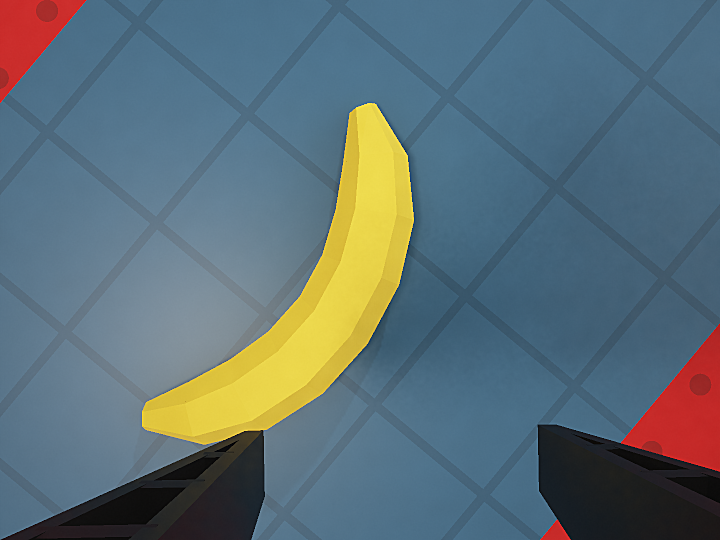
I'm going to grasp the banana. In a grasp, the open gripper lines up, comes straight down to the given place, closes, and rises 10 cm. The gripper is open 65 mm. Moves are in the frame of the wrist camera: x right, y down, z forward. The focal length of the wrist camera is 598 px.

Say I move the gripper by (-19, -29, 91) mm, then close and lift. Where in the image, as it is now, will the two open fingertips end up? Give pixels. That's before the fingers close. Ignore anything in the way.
(253, 313) and (421, 310)

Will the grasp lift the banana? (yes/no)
yes
